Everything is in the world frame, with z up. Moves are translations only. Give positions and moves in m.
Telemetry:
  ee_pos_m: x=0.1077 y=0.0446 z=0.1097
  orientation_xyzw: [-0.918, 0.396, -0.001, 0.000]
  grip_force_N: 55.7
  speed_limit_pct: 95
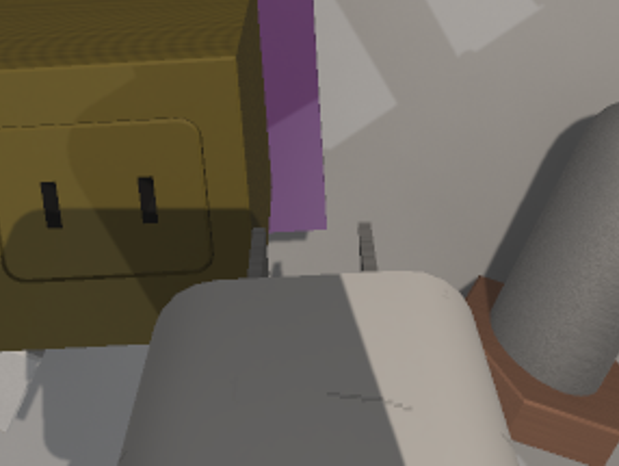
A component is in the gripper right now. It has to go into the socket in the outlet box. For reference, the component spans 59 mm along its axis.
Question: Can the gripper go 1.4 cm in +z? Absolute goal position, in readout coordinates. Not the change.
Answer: x=0.1077 y=0.0446 z=0.1237
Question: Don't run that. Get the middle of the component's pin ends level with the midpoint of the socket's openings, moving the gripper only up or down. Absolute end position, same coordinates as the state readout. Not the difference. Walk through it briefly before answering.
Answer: Now at x=0.1077 y=0.0446 z=0.1097
Move by x=0.0000 y=0.0000 z=-0.0069
x: 0.1077 + 0.0000 = 0.1077
y: 0.0446 + 0.0000 = 0.0446
z: 0.1097 - 0.0069 = 0.1028
Answer: x=0.1077 y=0.0446 z=0.1028
